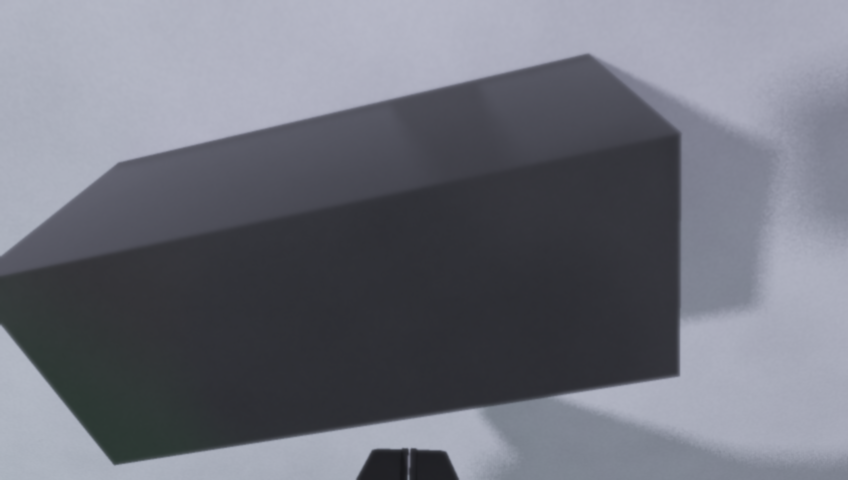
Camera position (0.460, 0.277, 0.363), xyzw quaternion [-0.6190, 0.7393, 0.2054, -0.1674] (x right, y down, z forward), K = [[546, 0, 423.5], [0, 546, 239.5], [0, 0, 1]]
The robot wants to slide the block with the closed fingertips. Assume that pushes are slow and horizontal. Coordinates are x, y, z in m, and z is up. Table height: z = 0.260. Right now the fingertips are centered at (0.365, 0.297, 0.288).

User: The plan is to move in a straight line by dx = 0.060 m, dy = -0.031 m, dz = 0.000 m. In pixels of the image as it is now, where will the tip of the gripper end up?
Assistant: (538, 172)

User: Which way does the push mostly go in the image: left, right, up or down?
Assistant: up

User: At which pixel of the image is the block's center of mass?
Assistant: (357, 253)

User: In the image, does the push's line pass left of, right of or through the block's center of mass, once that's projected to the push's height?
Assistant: Right of it

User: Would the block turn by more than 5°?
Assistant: Yes.
